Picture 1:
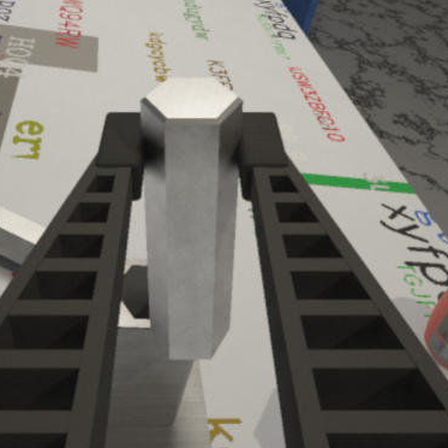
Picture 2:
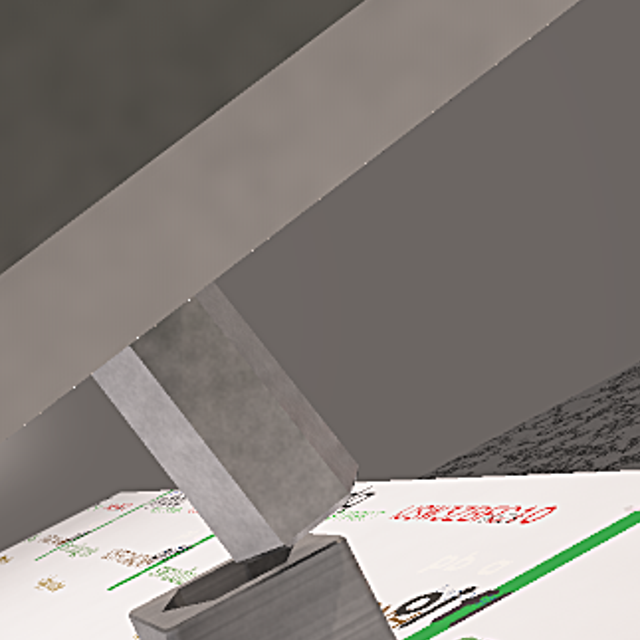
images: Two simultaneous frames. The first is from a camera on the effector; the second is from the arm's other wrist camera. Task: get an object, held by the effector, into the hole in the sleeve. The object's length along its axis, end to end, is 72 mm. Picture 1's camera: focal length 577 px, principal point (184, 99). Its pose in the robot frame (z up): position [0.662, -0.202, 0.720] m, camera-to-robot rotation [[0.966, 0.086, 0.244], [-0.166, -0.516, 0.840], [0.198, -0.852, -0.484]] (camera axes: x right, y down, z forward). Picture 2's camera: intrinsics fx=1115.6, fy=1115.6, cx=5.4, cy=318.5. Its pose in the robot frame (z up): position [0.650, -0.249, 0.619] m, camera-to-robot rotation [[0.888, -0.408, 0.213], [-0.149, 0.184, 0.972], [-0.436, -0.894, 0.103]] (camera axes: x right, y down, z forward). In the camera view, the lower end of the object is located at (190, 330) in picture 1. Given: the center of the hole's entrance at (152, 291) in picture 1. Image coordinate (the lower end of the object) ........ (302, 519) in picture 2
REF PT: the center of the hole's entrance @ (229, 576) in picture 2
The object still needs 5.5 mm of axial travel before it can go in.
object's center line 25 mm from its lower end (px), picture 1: (190, 263)
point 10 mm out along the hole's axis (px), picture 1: (158, 267)
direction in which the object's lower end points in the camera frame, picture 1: [0.00, 0.87, 0.50]
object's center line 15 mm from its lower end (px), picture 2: (232, 430)
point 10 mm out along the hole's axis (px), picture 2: (198, 514)
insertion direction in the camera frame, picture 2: [0.44, 0.89, -0.10]
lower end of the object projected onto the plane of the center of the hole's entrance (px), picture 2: (321, 557)
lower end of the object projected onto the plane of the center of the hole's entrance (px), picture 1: (186, 344)
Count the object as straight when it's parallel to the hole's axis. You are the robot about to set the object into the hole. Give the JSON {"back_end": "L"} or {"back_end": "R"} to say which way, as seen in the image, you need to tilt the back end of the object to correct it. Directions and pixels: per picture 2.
{"back_end": "R"}
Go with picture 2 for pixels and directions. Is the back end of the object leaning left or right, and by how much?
Left, 11°
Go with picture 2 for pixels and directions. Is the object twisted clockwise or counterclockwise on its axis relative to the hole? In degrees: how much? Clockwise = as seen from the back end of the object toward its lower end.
7° clockwise
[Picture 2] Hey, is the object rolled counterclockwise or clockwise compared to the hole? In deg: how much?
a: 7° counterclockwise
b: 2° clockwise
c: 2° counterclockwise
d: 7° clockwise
d
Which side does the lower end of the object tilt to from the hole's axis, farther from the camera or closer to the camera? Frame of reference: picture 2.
farther
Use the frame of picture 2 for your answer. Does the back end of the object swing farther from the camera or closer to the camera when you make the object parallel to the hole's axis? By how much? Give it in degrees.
2° farther
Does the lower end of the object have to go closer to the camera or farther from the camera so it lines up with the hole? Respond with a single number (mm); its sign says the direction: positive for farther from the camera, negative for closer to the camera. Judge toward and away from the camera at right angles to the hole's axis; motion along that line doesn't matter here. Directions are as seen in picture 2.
14.7
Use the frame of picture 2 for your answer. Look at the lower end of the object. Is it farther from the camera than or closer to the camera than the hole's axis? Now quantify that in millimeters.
14.7 mm closer
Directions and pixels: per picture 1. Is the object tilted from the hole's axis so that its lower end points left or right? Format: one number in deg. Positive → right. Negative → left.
11
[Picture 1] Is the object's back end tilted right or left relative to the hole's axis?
left
